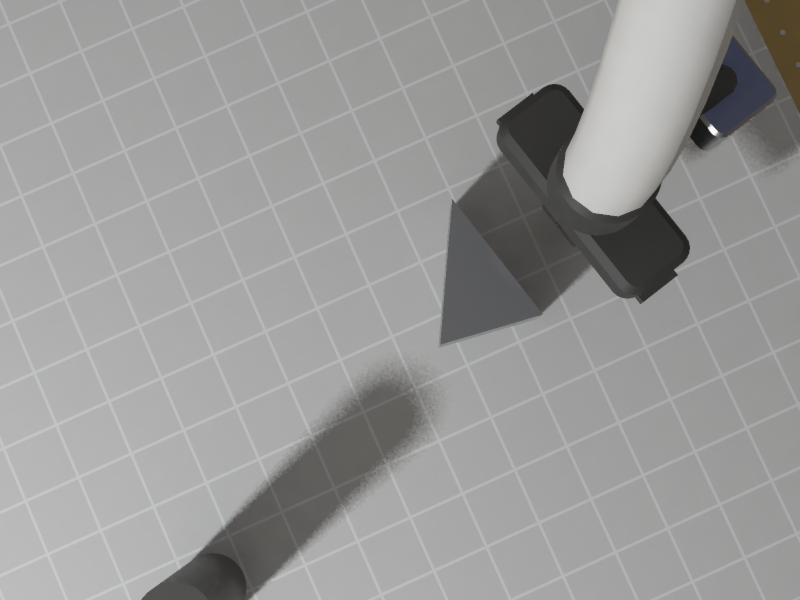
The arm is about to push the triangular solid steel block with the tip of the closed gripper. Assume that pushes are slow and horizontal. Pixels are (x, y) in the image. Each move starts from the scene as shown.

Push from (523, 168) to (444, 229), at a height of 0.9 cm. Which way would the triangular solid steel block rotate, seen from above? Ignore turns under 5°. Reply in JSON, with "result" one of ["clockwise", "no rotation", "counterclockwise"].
{"result": "counterclockwise"}

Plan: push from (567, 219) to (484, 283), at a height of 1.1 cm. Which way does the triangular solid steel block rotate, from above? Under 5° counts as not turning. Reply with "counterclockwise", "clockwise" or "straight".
straight

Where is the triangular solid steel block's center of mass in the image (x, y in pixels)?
(476, 289)

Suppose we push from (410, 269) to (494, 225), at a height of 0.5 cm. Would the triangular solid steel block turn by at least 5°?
Yes

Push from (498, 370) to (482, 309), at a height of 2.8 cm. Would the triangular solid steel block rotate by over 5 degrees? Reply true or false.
false

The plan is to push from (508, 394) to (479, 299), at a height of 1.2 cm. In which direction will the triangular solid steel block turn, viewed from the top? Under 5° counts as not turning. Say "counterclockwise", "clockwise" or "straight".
straight

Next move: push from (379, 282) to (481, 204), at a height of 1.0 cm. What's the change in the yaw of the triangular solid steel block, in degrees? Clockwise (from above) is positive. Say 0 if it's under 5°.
33

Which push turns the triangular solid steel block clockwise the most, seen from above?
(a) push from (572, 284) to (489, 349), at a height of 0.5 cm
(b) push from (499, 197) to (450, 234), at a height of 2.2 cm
(a)
